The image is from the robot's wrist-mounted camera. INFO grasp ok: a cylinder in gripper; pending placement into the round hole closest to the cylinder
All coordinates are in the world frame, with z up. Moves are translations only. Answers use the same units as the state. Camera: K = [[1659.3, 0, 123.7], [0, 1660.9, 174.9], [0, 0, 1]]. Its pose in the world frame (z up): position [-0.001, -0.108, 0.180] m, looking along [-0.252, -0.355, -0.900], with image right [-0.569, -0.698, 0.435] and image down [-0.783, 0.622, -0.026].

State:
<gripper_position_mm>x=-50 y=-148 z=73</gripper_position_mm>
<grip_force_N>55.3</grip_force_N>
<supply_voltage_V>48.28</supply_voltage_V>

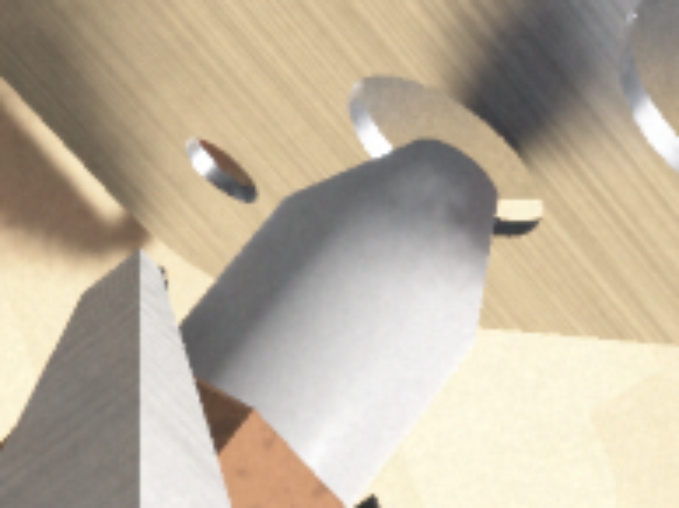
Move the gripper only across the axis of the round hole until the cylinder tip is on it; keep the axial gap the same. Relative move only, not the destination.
x=0 y=0 z=-4
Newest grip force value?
55.3 N
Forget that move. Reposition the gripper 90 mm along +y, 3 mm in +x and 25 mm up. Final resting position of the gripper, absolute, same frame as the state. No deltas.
x=-47 y=-58 z=98
